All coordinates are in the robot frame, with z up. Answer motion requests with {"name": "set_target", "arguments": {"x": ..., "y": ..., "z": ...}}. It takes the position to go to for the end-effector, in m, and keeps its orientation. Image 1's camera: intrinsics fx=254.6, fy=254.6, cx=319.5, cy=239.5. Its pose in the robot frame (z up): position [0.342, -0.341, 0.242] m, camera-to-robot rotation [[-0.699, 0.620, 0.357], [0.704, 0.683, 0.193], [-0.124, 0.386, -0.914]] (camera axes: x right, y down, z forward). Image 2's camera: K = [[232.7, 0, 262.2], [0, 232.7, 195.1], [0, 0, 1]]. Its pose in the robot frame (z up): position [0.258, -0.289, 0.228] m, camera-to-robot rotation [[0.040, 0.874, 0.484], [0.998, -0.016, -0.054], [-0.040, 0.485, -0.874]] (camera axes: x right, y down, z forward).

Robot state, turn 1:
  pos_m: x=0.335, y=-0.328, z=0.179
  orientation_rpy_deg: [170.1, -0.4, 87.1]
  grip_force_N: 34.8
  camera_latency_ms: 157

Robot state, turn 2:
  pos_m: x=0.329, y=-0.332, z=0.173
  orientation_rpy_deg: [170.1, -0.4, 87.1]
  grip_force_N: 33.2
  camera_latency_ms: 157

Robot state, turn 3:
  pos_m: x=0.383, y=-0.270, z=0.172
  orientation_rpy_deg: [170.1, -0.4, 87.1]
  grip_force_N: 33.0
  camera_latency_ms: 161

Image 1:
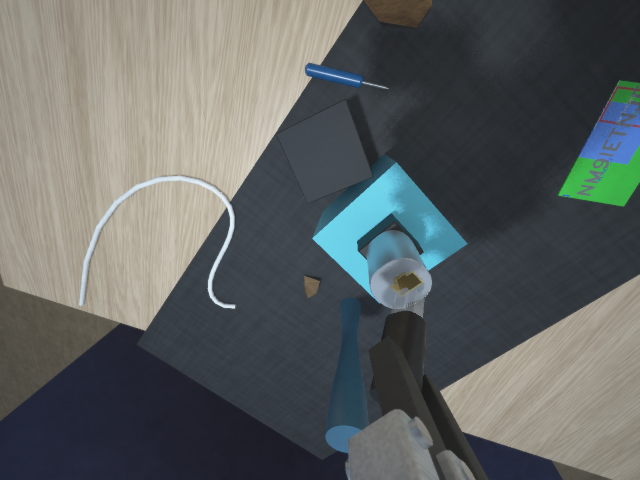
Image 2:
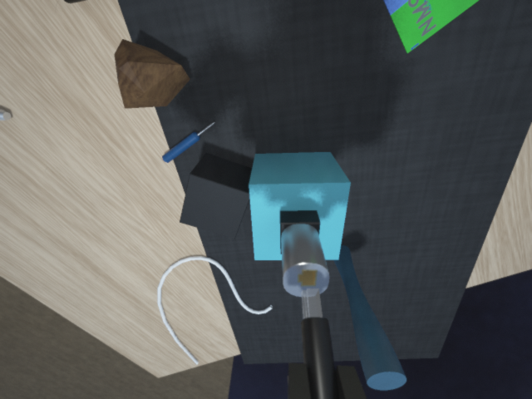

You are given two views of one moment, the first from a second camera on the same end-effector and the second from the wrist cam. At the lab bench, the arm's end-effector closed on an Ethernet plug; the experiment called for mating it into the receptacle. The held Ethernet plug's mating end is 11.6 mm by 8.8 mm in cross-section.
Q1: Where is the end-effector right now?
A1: x=0.383, y=-0.270, z=0.172
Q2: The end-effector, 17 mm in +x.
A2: {"name": "set_target", "arguments": {"x": 0.400, "y": -0.270, "z": 0.172}}
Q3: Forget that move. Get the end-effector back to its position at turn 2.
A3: {"name": "set_target", "arguments": {"x": 0.329, "y": -0.332, "z": 0.173}}
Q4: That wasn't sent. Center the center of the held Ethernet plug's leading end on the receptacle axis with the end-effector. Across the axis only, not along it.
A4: {"name": "set_target", "arguments": {"x": 0.382, "y": -0.270, "z": 0.172}}
